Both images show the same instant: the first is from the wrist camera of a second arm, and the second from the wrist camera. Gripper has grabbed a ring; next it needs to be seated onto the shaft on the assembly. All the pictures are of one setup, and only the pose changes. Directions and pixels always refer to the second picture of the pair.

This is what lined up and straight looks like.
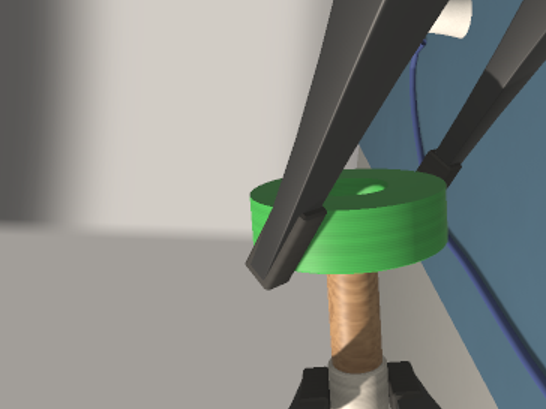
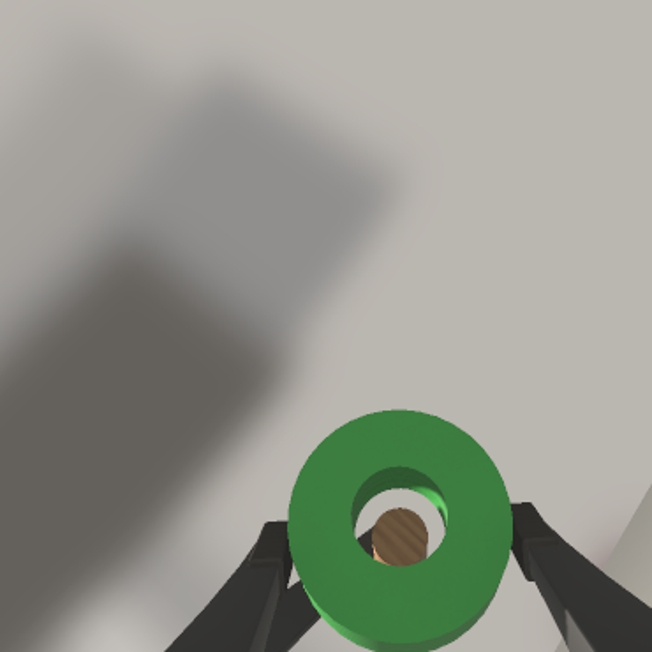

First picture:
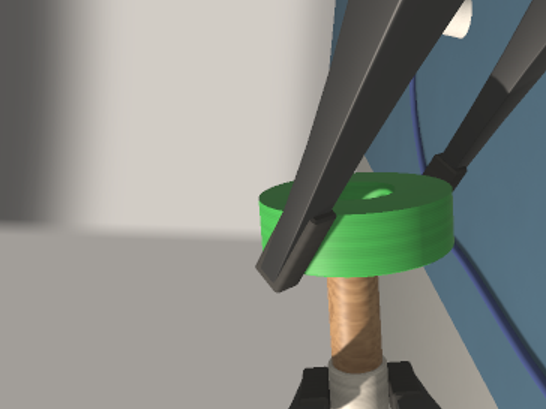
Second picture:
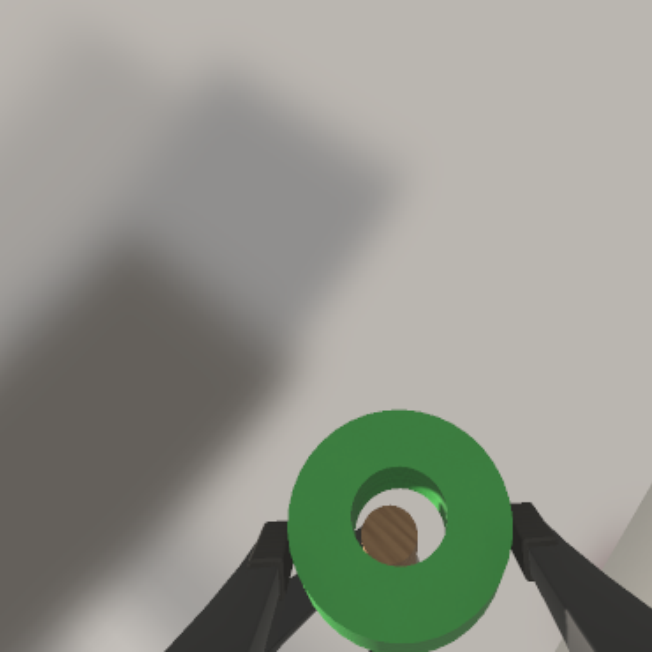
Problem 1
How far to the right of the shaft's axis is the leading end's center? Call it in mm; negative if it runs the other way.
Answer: 2
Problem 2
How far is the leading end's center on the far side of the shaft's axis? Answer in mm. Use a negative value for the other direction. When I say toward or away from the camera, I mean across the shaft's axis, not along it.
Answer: 0
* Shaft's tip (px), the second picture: x=389, y=534
